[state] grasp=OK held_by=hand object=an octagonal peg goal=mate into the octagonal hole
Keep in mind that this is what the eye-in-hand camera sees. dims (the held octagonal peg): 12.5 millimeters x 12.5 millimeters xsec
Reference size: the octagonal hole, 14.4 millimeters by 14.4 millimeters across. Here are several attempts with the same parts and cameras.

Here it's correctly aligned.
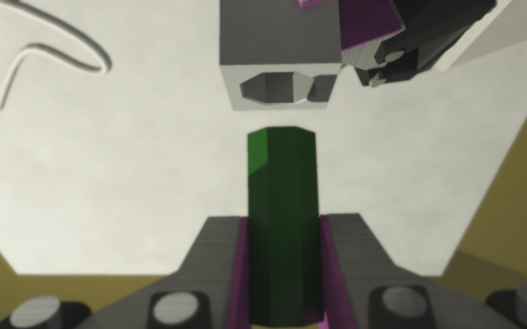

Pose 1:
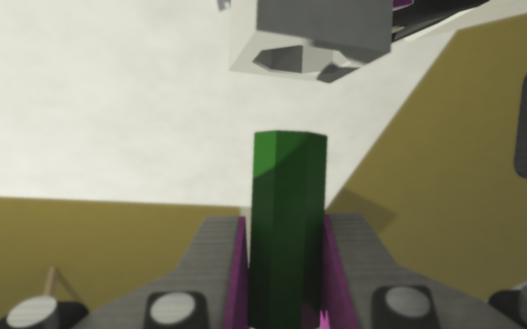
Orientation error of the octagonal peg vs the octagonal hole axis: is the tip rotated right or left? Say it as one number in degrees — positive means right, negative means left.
0.0

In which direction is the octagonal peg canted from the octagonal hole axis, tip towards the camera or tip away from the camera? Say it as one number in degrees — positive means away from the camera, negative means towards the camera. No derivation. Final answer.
0.0

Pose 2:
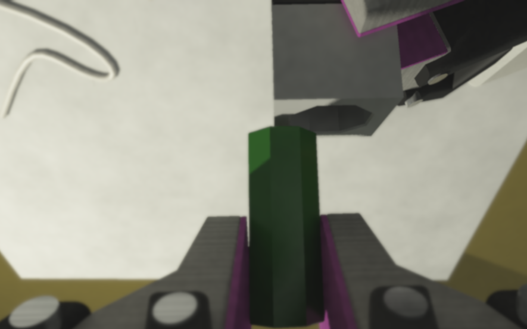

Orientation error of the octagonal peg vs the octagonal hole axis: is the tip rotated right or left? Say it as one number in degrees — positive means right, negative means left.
0.0

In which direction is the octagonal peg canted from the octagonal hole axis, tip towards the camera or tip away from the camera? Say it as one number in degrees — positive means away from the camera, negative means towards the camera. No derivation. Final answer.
0.0

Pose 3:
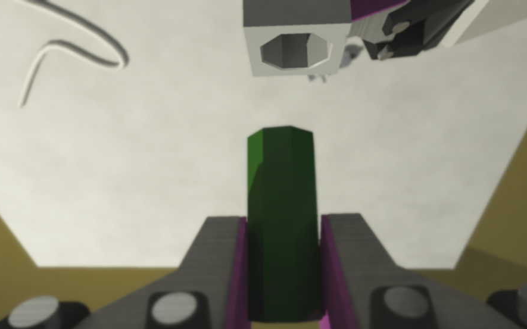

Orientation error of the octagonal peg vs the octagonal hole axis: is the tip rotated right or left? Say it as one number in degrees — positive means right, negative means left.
0.0

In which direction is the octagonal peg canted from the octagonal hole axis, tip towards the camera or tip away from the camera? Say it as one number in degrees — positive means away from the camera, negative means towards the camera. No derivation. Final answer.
+4.9

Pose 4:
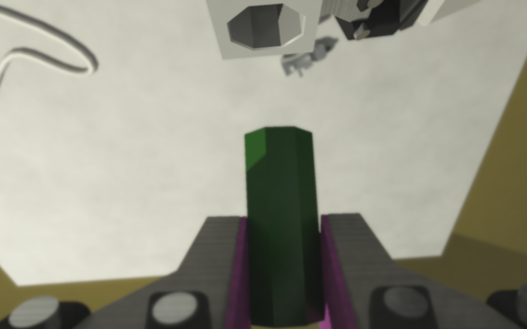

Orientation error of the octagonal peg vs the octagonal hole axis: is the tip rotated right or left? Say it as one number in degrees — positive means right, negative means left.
+2.7

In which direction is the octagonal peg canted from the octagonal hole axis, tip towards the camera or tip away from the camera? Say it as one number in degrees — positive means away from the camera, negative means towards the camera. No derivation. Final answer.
+0.3

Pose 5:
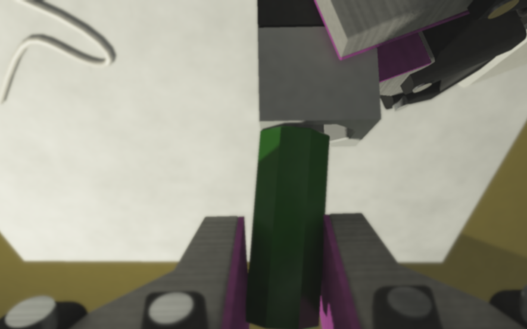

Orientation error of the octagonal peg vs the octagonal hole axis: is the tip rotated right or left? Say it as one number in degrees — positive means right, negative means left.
+5.6

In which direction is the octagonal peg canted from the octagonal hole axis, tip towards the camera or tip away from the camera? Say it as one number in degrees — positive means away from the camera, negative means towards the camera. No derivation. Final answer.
+0.5

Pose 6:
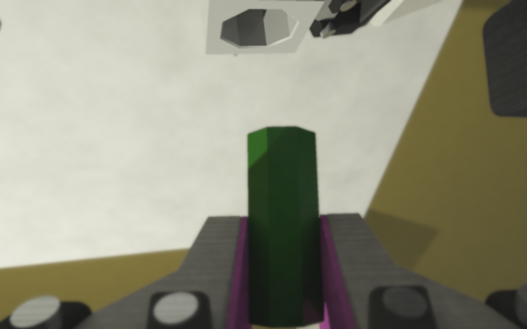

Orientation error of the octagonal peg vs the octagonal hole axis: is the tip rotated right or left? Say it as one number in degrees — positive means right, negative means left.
+5.4

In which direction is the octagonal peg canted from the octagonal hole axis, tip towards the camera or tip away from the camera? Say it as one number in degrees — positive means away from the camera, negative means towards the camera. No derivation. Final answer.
+5.2

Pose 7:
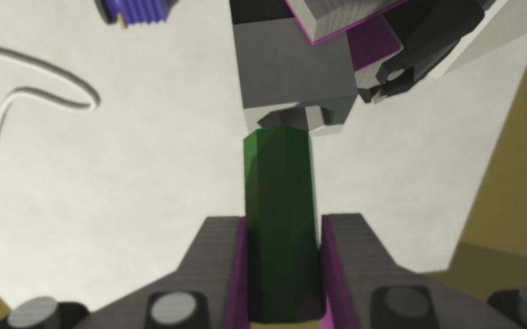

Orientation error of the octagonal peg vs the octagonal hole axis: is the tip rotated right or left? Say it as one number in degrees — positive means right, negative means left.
+5.0

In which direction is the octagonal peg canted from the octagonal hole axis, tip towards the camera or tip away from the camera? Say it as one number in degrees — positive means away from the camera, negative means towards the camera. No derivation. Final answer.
+2.8
